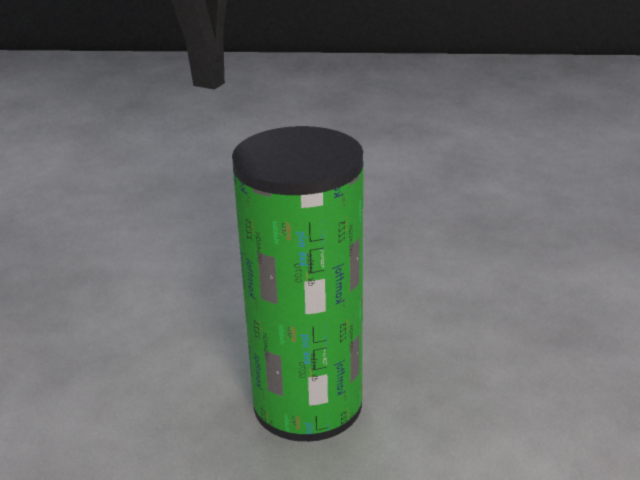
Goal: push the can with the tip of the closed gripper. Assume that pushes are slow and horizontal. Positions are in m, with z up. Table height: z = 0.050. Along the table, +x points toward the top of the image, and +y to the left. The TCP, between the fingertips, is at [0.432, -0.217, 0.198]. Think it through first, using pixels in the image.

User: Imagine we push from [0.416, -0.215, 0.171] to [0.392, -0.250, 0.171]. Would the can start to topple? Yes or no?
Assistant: Center of mass: [303, 289]
Path: [206, 155] to [285, 180]
The push is 0.121 m up, and the edge of the base is 0.026 m past the center of mass.
Tipping takes table friction over about 0.2, and most tables have more.
Answer: Yes
